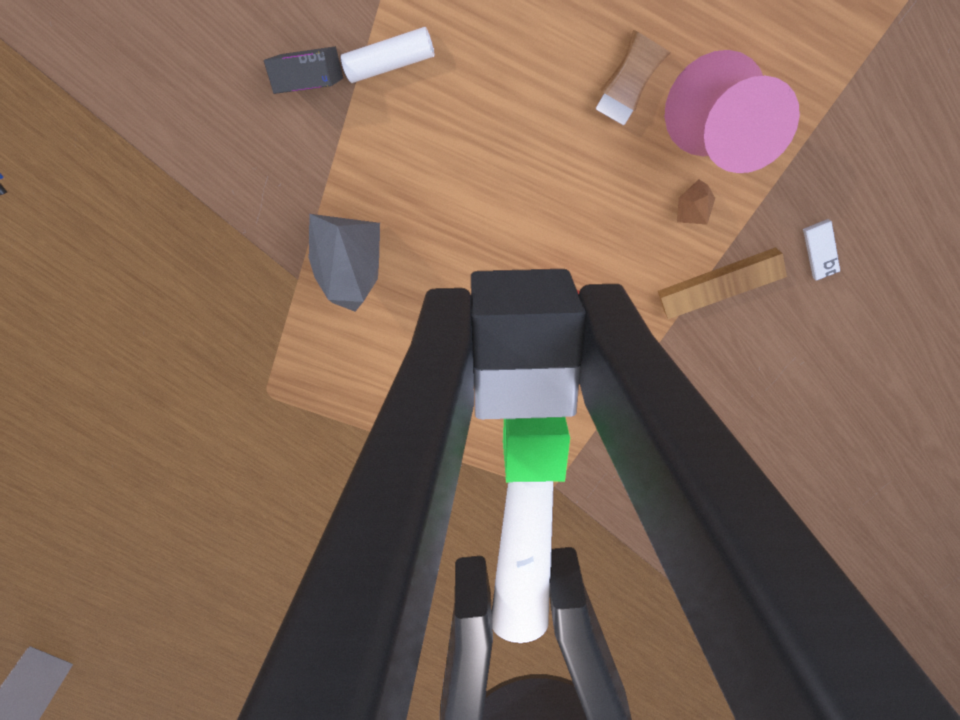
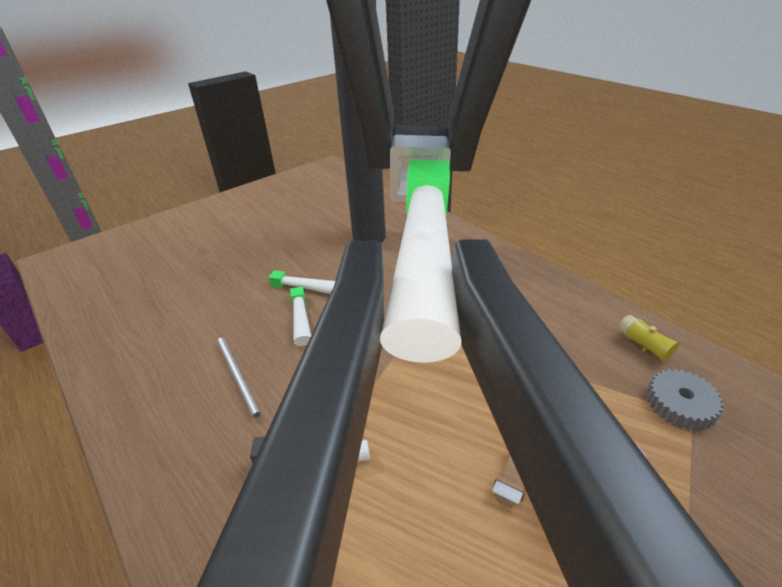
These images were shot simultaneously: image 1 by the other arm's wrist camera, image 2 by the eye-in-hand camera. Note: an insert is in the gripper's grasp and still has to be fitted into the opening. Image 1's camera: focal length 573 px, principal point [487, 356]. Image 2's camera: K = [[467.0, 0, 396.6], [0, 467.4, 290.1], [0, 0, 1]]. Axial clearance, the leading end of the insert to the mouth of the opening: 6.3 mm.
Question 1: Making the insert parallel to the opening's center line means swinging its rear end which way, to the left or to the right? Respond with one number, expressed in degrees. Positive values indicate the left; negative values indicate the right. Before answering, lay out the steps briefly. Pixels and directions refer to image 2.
Tip at [428, 177]
50 mm back along its center line: [424, 259]
If it were straight, that would be at [429, 253]
The difference has a component of 5.5 px to the left
At about 3.72 px/mm, that's 5.5 / 3.72 = 1.5 mm
Its rear end leans asin(1.5 / 50) = 2° that way, so its tip points to the right
=> -2
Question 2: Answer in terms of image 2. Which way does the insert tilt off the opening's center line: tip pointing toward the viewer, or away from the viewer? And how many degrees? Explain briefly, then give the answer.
Tip at [428, 177]
50 mm back along its center line: [424, 259]
If it were straight, that would be at [429, 253]
The difference has a component of 5.6 px away from the viewer
At about 3.13 px/mm, that's 5.6 / 3.13 = 1.8 mm
Its rear end leans asin(1.8 / 50) = 2° that way, so its tip points toward the viewer
=> 2 deg toward
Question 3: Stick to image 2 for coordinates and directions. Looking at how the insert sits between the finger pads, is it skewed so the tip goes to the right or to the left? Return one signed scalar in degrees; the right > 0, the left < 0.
7
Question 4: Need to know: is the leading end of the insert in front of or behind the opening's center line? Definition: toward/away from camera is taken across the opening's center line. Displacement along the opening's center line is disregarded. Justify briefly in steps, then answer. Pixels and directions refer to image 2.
Image 2: tip at [428, 177], opening at [419, 175]
Image 1: tip at [536, 415], opening at [522, 388]
Let g be the gap along the axis, d the offset away from image 2's camera, and s the offset to the right in image 2
s ≈ 3.3 mm
In image 2 it looks 0.6 mm out along the axis: 0.39 g + 0.92 d - 0.02 s = 0.6
In image 1 it looks 6.2 mm out along the axis: 0.82 g - 0.57 d - 0.03 s = 6.2
Solving: g = 6.3 mm, d = -2.0 mm
=> In front
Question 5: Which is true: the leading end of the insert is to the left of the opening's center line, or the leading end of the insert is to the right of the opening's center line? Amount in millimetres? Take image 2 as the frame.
3.3 mm right
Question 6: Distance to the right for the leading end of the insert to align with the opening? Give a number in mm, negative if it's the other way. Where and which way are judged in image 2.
-3.3
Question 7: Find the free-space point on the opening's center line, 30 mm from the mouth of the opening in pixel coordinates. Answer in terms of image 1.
[519, 486]
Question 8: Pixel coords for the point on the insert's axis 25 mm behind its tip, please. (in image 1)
[529, 492]
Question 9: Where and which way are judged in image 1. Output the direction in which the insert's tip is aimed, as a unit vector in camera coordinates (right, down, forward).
[0.02, -0.83, -0.56]
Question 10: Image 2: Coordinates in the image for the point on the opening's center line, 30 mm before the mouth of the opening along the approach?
[418, 214]
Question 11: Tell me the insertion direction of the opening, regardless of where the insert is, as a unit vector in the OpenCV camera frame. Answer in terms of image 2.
[0.04, -0.60, 0.80]
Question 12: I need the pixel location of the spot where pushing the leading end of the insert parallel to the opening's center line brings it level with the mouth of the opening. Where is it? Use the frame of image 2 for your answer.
[428, 170]
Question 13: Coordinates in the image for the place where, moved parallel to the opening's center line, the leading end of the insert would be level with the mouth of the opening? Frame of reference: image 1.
[537, 393]
